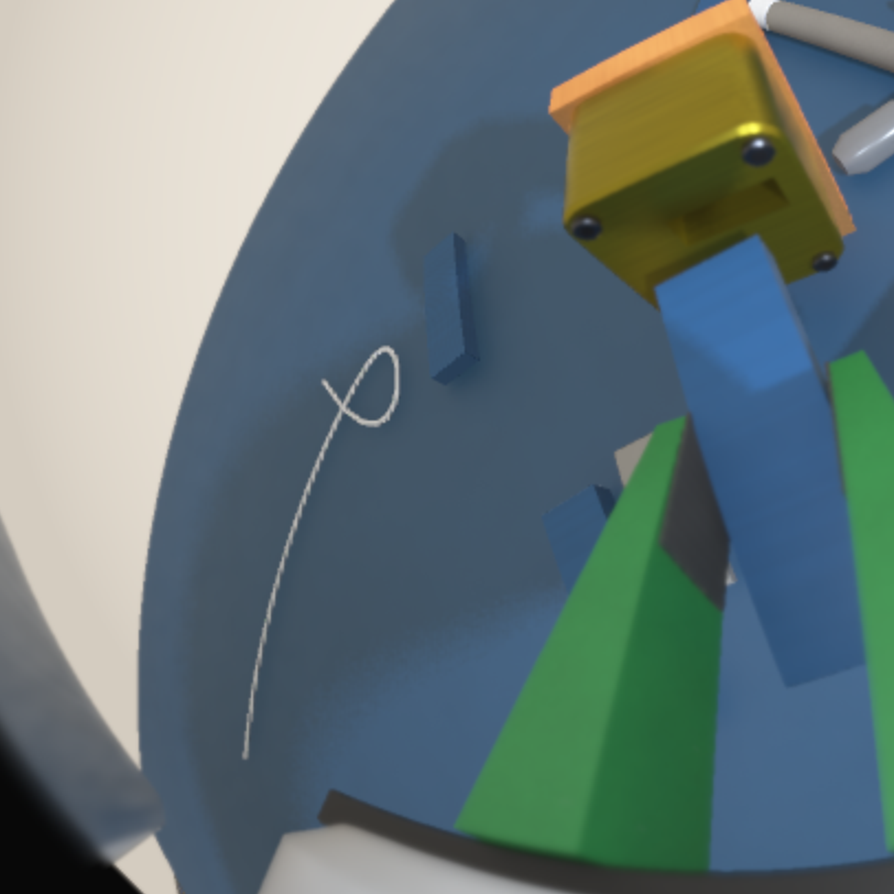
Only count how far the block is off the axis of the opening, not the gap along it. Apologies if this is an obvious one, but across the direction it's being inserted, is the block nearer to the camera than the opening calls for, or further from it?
further
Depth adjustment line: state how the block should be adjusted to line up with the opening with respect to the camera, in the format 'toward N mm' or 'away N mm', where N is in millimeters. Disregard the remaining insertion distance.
toward 6.8 mm
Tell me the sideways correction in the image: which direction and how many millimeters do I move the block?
Right, 4.6 mm
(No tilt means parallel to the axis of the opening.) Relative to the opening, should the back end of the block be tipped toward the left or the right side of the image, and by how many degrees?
Toward the left side, 8.0 degrees
